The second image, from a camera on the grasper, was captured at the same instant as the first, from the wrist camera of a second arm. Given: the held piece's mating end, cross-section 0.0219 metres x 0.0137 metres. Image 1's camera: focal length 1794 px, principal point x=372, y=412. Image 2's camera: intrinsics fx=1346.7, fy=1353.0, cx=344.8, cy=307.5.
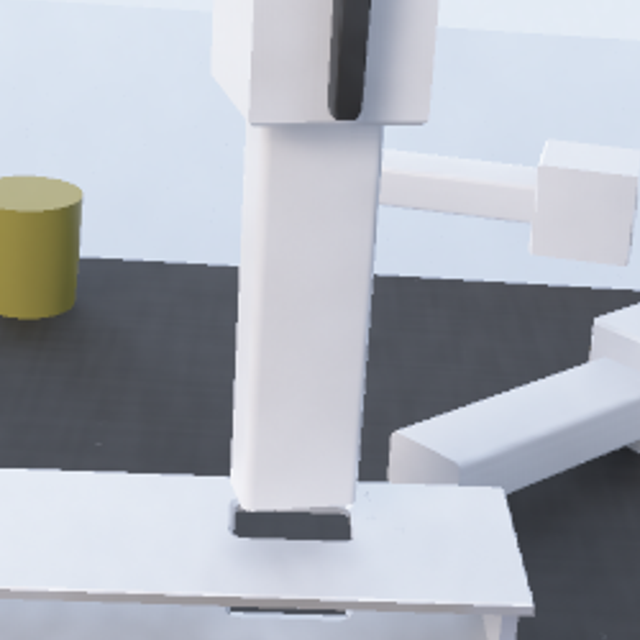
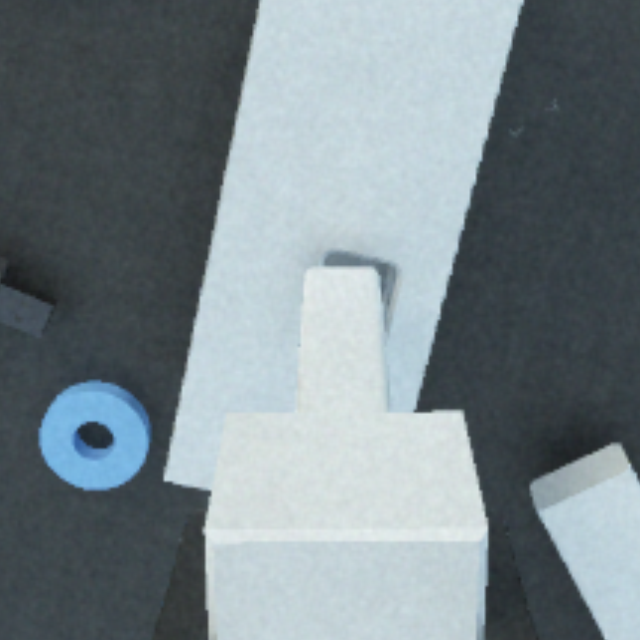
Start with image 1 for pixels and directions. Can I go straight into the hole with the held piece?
No. Roll the held piece 12.8° clockwise, as seen from its rear end. Shift the held piece 1.7 mm to the far side. Then push it straight in.
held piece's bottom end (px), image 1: x=292, y=491
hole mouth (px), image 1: x=293, y=518
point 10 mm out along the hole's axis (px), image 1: x=295, y=472
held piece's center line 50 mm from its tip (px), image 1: x=307, y=240
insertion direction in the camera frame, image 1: [-0.07, 0.90, 0.42]
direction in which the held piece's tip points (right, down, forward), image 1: [-0.07, 0.91, 0.42]
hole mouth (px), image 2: x=350, y=315
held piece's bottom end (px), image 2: x=341, y=323
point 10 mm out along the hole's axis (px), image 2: x=350, y=333
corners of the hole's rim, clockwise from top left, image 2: x=326, y=252, x=400, y=268, x=373, y=376, x=301, y=360
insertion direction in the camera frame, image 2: [0.00, -0.33, 0.94]
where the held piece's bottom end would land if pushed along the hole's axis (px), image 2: x=342, y=311
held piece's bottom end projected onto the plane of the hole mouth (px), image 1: x=290, y=523

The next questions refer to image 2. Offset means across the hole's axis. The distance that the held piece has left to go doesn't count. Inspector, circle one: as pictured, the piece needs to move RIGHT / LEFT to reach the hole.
Right

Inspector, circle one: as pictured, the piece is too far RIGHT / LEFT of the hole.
Left
